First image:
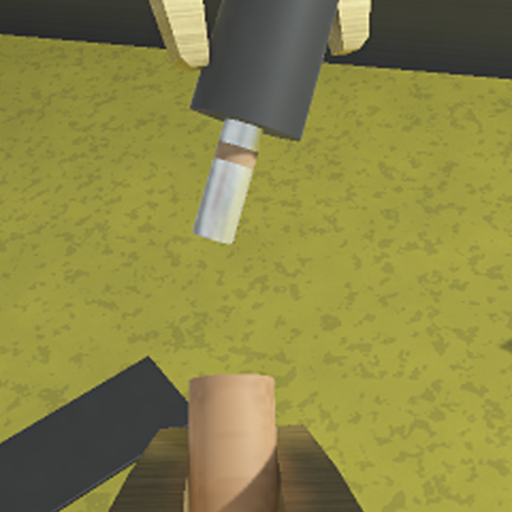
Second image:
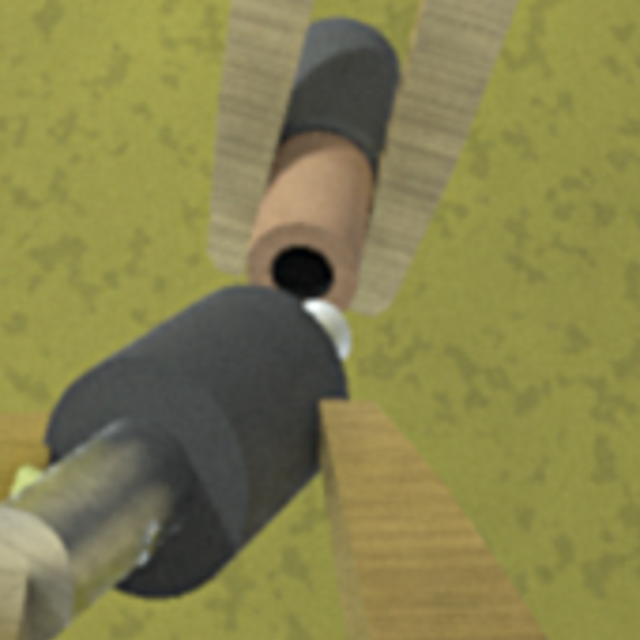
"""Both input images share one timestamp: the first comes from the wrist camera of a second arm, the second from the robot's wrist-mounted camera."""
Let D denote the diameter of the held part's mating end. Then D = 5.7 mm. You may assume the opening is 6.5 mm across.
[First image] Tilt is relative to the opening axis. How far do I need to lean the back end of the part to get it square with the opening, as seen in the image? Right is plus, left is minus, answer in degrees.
-17.6°

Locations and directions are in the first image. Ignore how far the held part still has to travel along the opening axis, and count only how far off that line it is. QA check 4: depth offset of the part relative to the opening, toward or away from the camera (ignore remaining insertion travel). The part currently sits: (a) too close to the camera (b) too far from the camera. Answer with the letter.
a

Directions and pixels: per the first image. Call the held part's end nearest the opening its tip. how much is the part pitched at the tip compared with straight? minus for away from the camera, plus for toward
-16.0°

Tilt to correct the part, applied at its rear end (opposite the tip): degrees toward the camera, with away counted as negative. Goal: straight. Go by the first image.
-16.0°

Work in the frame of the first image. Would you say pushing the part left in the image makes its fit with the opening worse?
Yes
